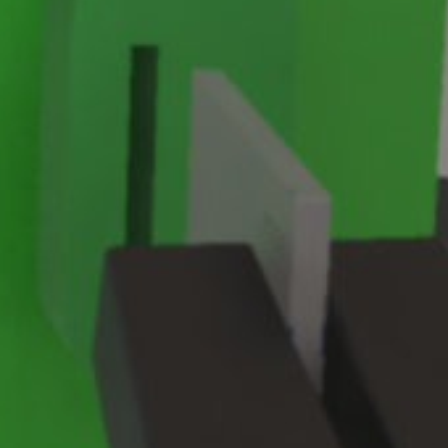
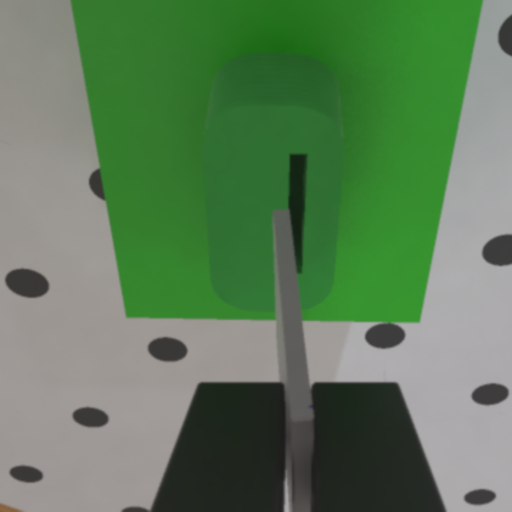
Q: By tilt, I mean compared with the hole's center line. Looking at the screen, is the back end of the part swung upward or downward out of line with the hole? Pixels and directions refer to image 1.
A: downward

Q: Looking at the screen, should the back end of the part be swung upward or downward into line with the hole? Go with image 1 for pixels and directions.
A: upward

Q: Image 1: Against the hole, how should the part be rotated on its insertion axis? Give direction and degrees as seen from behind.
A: Clockwise 2°

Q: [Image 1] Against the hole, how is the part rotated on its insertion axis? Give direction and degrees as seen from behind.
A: Anticlockwise 2°

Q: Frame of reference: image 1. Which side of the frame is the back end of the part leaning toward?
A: Left

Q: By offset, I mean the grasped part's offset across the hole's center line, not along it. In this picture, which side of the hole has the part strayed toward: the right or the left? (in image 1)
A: It has strayed toward the right.

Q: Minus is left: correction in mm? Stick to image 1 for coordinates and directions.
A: -1.9 mm

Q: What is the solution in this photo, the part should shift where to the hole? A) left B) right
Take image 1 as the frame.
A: A
